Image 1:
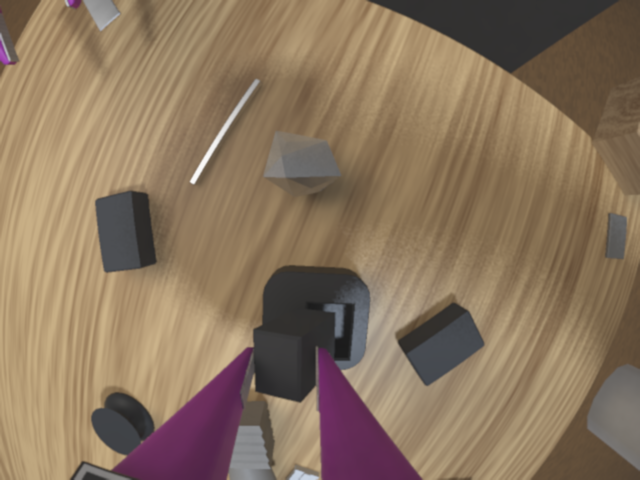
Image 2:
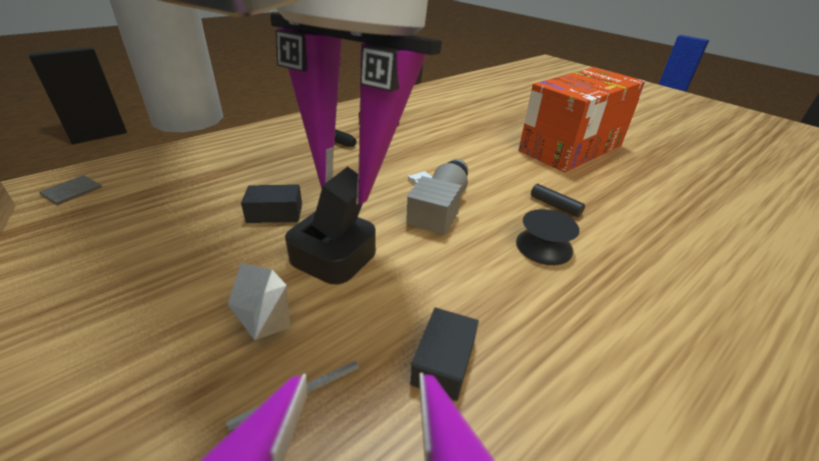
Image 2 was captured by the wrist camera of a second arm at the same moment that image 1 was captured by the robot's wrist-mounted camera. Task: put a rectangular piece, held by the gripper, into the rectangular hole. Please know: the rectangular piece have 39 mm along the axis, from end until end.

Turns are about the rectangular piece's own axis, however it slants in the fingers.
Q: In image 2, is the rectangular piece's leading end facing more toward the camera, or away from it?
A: Away
